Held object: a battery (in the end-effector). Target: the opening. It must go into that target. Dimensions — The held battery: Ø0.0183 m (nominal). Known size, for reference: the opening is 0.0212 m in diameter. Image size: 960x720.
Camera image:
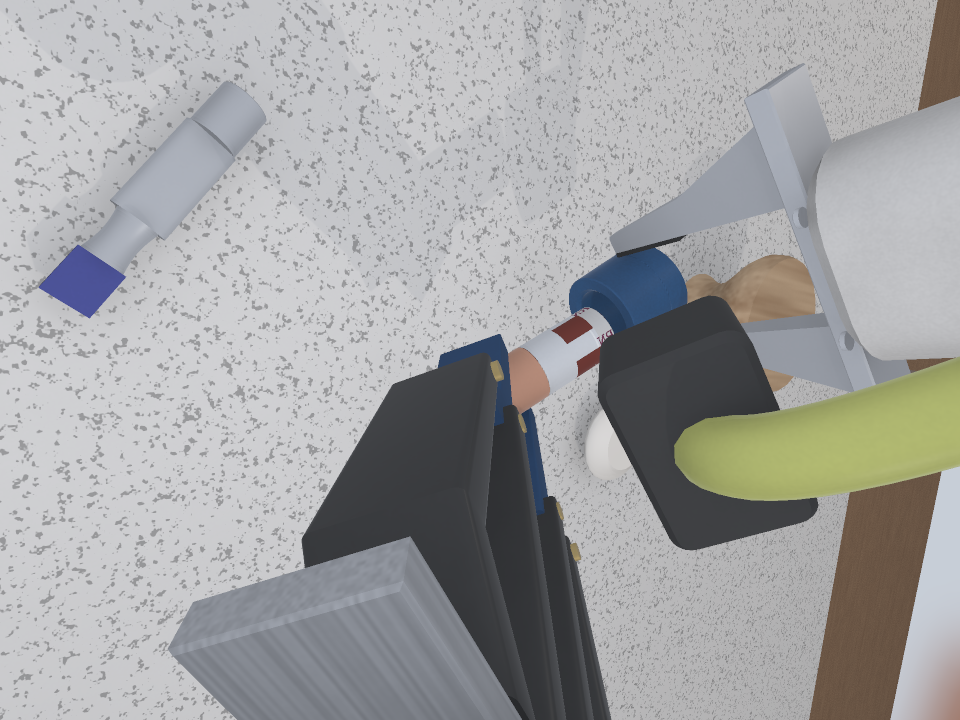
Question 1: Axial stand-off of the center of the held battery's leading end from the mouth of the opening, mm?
8 mm
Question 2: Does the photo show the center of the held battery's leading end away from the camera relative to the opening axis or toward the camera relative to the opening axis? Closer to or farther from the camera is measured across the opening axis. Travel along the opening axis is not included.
Toward
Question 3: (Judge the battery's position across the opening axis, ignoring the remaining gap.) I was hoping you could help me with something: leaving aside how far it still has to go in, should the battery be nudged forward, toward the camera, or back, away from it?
back
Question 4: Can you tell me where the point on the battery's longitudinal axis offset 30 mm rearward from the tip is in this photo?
(526, 375)
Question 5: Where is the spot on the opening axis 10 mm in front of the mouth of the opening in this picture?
(580, 334)
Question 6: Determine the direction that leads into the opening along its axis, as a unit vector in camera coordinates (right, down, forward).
[0.77, -0.52, 0.37]
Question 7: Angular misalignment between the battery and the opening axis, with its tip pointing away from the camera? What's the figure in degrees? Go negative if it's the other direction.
-3.0
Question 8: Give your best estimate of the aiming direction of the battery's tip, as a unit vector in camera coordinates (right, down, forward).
[0.81, -0.49, 0.32]
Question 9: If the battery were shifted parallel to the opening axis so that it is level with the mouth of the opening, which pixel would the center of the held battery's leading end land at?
(613, 319)
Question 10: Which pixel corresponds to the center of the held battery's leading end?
(597, 331)
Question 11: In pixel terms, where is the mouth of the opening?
(600, 319)
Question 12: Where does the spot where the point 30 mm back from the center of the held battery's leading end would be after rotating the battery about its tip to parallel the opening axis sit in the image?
(531, 379)
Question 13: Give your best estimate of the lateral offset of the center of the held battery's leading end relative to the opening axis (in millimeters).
7 mm
